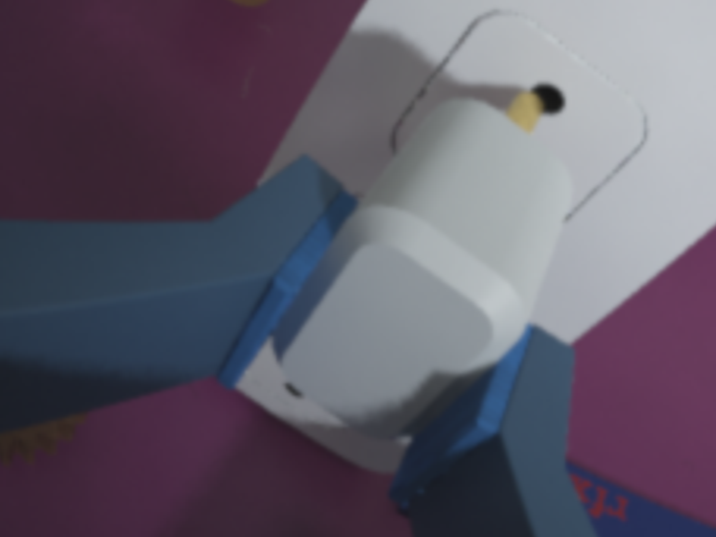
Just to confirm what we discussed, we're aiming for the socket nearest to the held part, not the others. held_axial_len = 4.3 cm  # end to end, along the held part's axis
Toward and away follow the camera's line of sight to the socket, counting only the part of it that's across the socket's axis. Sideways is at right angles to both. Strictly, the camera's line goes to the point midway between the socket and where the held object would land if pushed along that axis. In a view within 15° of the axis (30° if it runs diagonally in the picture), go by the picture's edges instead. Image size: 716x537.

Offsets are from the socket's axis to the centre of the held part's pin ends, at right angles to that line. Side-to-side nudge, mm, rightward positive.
1.7 mm

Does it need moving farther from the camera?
No.

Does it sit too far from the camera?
Yes.

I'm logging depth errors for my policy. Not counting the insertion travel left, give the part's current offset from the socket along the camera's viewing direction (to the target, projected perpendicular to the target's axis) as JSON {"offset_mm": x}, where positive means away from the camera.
{"offset_mm": 1.1}

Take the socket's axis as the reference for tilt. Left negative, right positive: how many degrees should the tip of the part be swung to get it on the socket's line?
-2°

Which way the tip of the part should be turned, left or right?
It should be turned to the left.

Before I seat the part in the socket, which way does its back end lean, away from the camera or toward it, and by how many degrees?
Toward the camera, by 4 degrees.
